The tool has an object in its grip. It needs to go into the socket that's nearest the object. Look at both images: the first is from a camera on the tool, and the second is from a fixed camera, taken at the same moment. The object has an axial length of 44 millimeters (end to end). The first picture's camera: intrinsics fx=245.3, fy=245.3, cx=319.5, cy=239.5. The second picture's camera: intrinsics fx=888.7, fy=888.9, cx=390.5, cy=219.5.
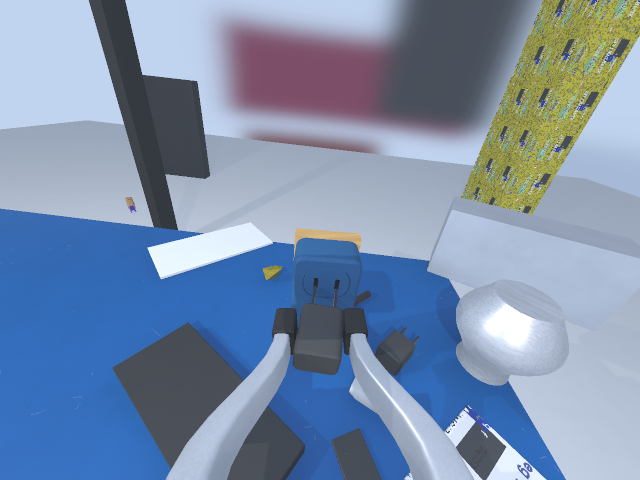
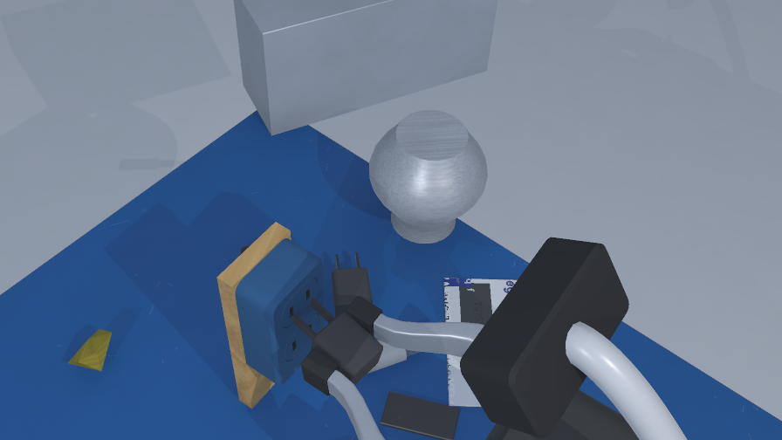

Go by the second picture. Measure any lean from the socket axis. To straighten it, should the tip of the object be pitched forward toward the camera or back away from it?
The tip should be pitched back away from the camera.

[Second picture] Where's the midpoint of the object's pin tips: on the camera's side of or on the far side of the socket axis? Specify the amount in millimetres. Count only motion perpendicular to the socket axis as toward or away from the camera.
3.8 mm to the far side

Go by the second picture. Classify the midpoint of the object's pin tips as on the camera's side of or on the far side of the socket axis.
far side

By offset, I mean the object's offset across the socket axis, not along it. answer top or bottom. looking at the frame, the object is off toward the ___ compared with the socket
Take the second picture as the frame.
bottom

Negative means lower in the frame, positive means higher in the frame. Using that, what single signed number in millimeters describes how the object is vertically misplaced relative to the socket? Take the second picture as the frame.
-2.0 mm

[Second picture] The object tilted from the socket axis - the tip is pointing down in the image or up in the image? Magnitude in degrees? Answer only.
10 degrees up

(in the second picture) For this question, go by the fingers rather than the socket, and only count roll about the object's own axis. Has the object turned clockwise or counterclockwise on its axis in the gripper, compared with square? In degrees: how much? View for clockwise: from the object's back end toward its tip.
5 degrees clockwise
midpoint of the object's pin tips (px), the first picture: (325, 290)
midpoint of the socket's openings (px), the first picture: (326, 283)
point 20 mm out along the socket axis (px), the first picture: (327, 308)
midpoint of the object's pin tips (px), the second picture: (302, 309)
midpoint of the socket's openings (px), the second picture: (299, 302)
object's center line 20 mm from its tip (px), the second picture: (331, 336)
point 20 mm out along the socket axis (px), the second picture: (332, 323)
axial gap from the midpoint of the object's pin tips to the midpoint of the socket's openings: 1.3 mm
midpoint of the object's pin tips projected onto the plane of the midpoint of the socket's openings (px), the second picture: (300, 307)
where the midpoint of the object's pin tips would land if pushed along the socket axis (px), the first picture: (325, 289)

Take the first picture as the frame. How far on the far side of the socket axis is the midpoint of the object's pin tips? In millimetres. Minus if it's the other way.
4.2

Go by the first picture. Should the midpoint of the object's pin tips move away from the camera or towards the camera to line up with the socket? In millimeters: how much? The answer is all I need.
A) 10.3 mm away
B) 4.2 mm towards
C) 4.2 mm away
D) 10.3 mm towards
B
